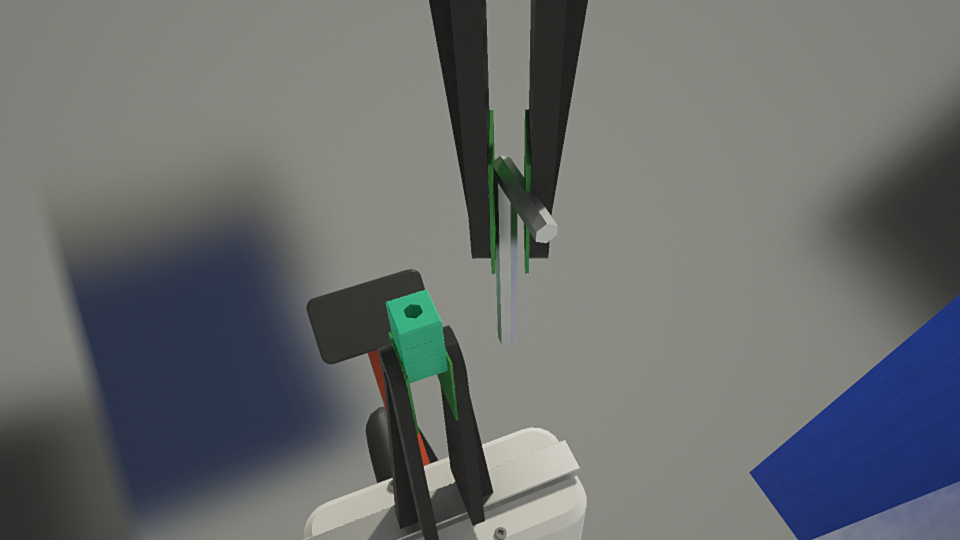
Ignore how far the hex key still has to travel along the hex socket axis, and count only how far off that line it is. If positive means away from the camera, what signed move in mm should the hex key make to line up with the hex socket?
+12.9 mm
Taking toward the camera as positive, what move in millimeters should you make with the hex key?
-12.9 mm
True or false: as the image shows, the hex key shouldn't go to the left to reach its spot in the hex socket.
False
